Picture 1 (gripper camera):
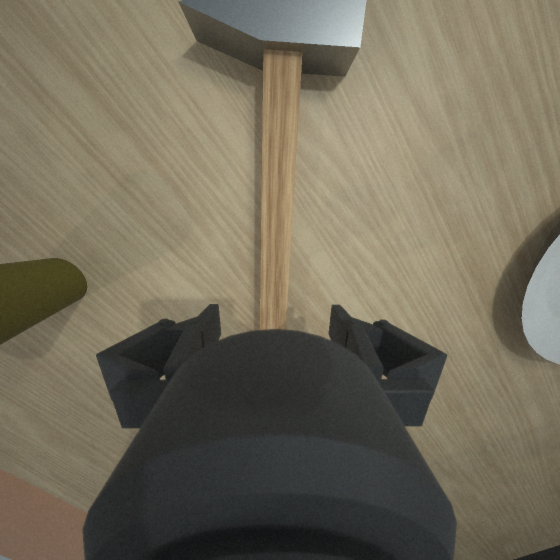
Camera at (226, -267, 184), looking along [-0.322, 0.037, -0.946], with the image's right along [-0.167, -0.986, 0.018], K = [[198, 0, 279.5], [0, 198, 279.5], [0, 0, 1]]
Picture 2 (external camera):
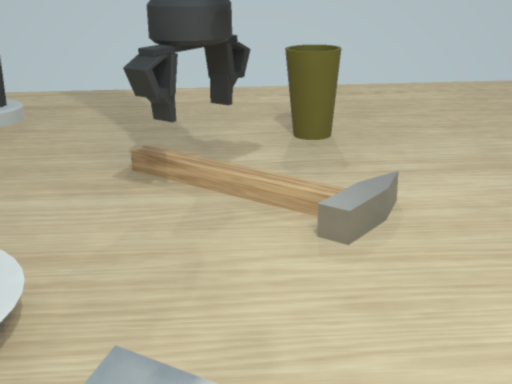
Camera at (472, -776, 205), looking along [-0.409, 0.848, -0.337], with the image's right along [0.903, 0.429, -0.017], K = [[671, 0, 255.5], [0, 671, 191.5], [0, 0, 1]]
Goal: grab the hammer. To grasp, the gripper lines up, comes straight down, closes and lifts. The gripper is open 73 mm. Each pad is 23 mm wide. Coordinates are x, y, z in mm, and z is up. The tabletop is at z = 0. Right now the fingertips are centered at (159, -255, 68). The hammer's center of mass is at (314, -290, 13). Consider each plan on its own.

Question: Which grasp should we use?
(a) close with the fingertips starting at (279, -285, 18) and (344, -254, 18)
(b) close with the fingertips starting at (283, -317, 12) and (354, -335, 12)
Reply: (b)
